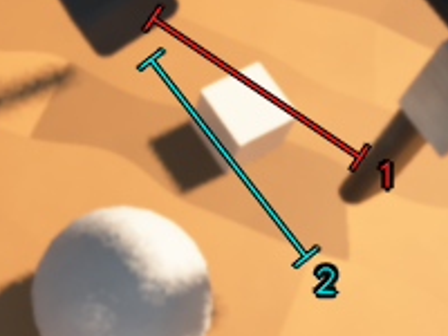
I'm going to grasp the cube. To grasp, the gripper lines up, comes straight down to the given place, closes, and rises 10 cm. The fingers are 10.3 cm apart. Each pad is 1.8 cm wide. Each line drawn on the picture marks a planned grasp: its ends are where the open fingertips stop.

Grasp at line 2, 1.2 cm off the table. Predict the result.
It's held firmly, and lifts cleanly.
